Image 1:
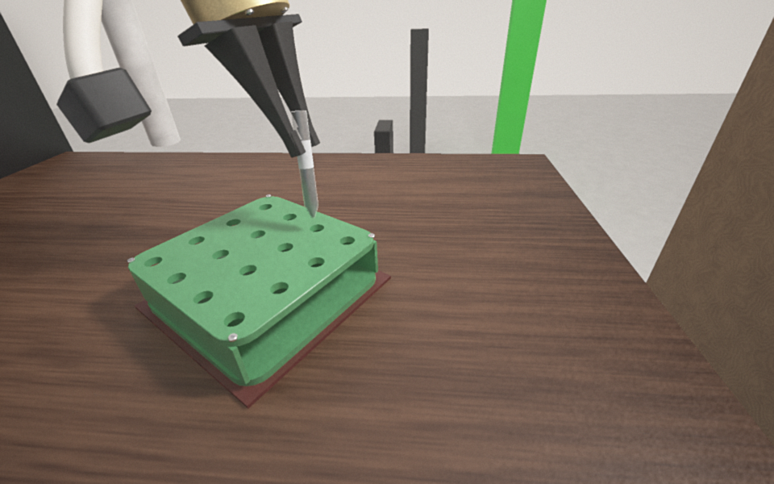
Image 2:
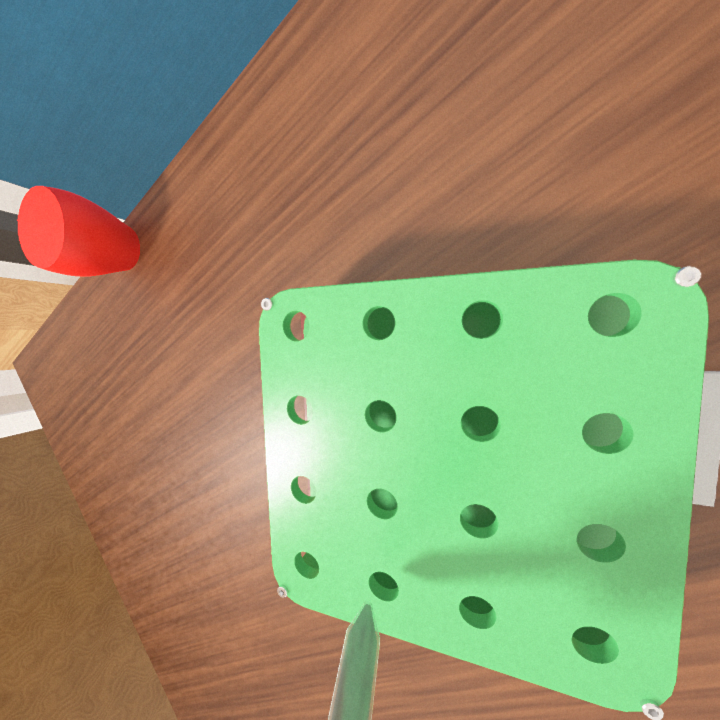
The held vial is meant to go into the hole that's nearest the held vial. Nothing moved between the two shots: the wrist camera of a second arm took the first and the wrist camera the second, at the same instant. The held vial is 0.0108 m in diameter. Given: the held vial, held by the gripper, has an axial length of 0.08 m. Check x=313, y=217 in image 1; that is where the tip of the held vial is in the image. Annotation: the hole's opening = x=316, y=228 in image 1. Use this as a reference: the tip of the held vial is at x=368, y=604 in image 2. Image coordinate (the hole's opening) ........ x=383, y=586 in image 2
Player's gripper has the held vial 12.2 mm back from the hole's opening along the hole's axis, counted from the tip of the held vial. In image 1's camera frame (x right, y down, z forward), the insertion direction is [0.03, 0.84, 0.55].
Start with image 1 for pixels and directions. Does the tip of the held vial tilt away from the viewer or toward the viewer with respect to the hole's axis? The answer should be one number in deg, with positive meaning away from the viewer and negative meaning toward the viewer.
-11

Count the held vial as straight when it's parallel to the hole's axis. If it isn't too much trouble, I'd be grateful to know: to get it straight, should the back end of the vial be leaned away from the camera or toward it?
Toward

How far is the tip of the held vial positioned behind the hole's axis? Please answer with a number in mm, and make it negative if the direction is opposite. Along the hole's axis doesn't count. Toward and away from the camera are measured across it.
-4.1

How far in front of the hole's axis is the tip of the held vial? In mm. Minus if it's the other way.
4.1

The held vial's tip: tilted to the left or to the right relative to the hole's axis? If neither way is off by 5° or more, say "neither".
neither

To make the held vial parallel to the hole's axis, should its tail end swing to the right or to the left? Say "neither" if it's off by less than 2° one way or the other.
neither

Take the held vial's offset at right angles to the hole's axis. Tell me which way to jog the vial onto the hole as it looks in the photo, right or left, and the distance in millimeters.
Right, 1.6 millimeters

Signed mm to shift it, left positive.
-1.6 mm
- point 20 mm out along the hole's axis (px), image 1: x=313, y=206
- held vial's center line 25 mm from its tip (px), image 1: x=309, y=187
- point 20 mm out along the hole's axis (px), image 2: x=367, y=638
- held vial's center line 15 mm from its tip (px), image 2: x=359, y=657
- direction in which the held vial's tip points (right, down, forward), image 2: [0.19, -0.24, 0.95]
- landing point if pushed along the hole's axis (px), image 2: x=377, y=575
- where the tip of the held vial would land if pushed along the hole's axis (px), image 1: x=315, y=230
